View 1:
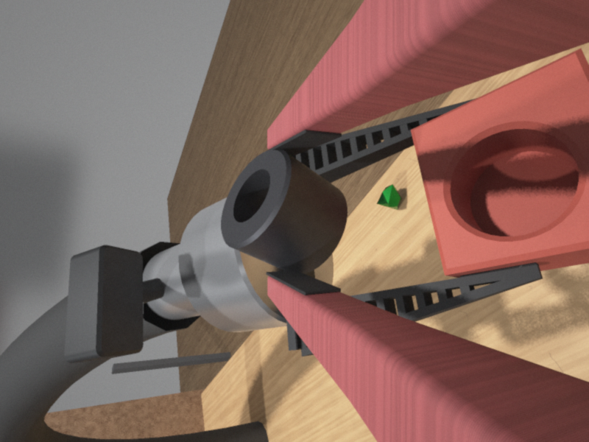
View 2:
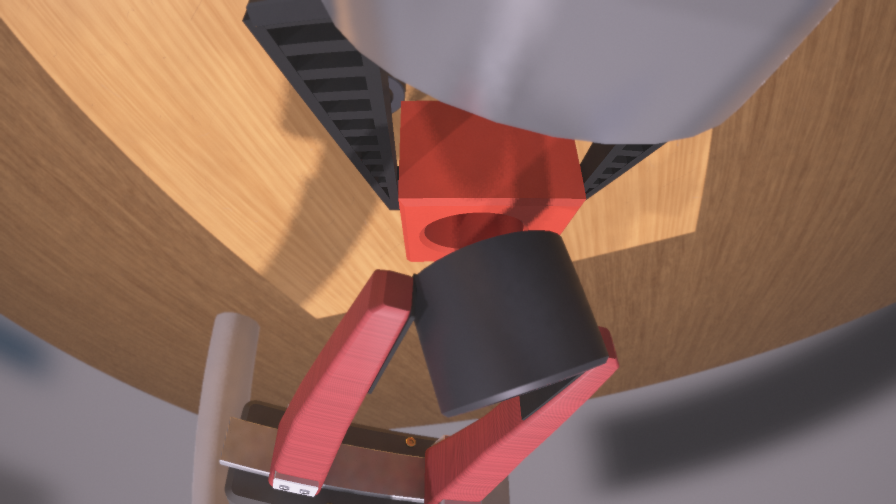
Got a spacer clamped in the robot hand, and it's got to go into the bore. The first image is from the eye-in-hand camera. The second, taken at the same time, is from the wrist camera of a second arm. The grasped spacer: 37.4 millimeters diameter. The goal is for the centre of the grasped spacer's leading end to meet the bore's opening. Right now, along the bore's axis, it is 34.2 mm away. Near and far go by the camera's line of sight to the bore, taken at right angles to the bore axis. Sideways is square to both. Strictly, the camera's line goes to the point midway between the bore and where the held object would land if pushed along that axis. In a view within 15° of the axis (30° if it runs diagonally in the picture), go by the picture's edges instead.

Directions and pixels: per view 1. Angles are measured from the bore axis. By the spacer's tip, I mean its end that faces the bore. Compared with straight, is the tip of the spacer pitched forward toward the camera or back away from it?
The tip is pitched forward toward the camera.

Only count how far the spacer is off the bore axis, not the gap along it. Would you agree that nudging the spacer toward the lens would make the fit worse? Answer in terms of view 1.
No

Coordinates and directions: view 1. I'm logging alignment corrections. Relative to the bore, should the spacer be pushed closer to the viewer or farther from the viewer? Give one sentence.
It should be pushed closer to the viewer.

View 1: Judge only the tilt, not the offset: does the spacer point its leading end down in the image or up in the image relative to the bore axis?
down

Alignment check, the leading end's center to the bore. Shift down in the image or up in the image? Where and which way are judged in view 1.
up
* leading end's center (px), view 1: [309, 227]
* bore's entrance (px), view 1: [506, 180]
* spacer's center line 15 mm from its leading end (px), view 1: [280, 211]
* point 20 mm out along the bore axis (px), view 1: [490, 163]
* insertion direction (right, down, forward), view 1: [0.68, 0.18, 0.71]
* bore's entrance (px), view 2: [474, 236]
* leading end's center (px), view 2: [486, 271]
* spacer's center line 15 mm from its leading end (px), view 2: [507, 333]
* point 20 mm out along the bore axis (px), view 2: [477, 285]
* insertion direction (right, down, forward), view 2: [-0.04, -0.94, 0.33]
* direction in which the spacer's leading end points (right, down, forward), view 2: [-0.29, -0.89, 0.35]
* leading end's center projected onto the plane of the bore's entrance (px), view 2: [477, 144]
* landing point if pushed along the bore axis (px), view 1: [358, 240]
